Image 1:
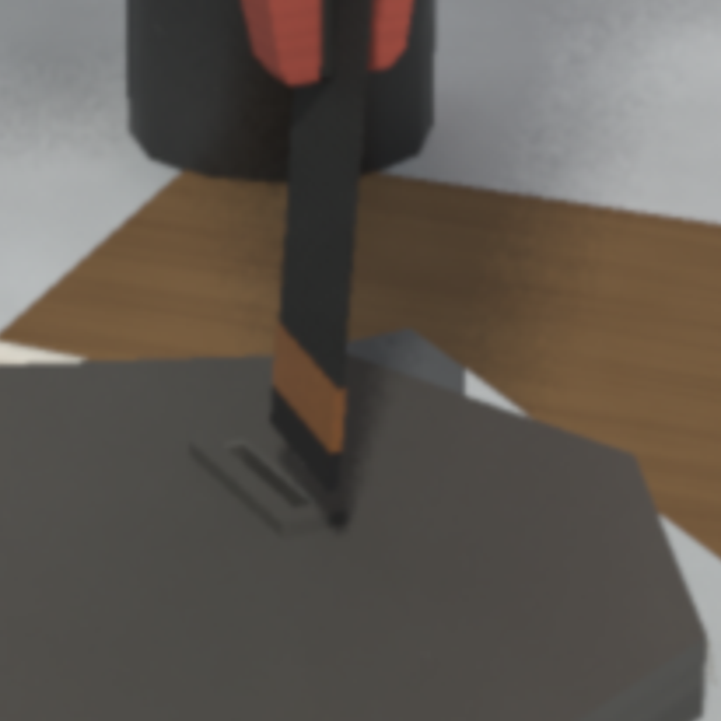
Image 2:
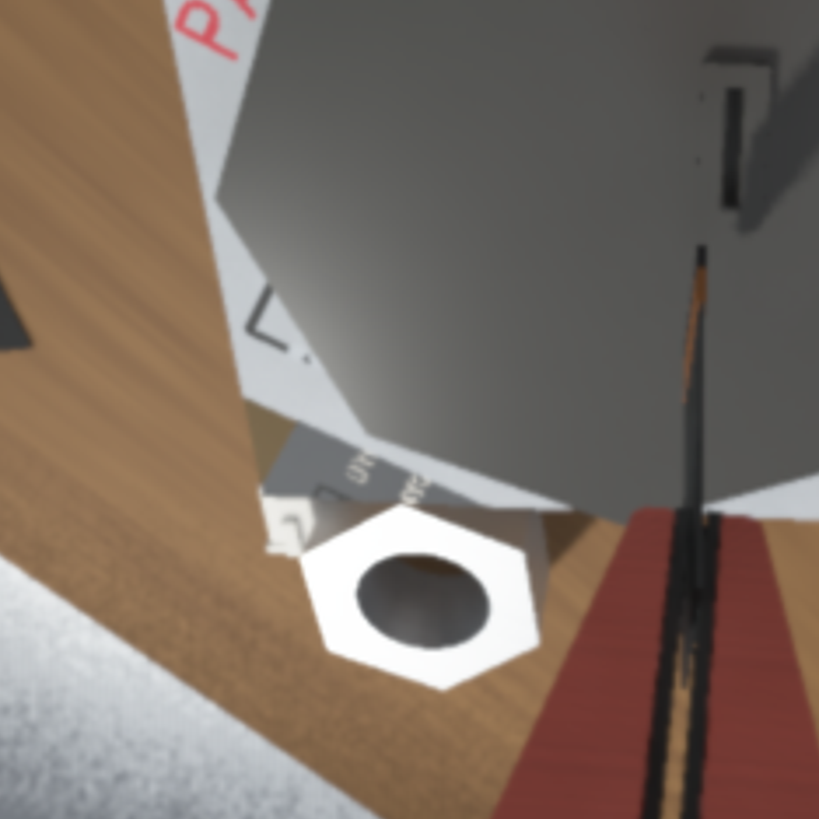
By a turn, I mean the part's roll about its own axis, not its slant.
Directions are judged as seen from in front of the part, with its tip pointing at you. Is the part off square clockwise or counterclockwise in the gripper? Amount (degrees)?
Counterclockwise, 2.5 degrees
